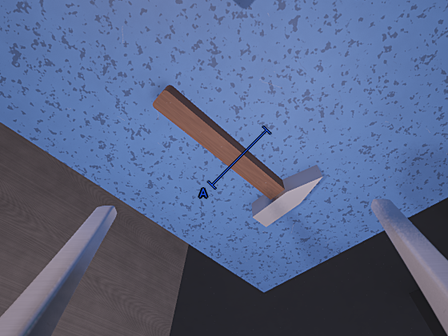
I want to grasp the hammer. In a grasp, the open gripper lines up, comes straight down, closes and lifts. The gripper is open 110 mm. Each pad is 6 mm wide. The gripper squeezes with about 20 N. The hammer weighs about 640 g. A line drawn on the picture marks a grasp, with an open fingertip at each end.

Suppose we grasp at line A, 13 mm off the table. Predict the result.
It swings in the fingers, since they grip too far from its center of mass.
